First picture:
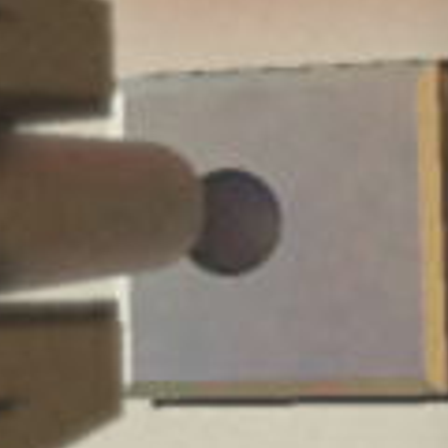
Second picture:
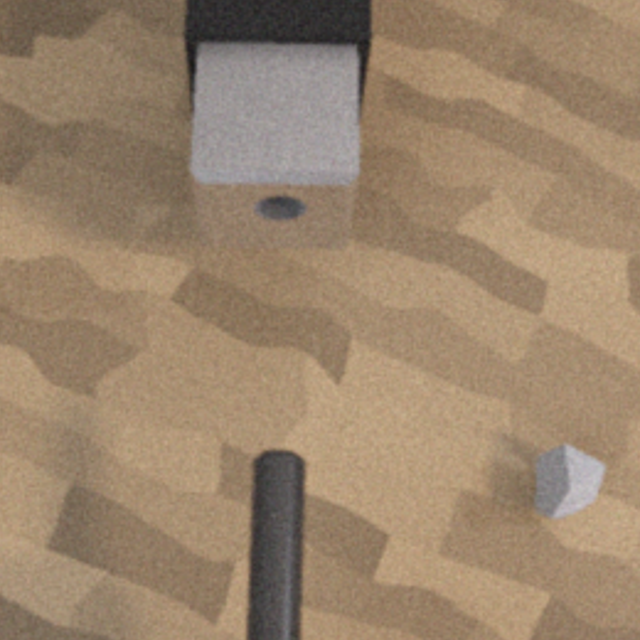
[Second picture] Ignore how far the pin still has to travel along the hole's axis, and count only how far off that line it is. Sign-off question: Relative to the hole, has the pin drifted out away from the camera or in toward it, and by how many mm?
Out away from the camera, 1.7 mm

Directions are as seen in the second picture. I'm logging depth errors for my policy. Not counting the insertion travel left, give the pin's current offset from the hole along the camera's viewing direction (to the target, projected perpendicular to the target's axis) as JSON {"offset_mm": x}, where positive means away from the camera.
{"offset_mm": 1.7}
